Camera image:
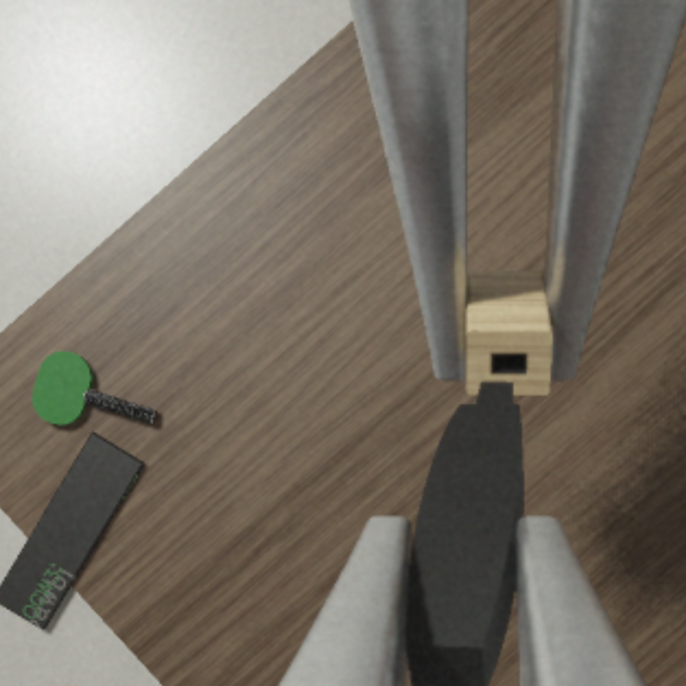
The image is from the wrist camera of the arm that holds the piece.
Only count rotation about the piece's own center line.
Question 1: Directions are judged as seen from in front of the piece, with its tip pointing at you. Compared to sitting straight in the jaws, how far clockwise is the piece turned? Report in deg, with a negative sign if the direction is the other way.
4
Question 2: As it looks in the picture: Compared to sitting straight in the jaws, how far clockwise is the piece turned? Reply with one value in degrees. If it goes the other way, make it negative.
-4
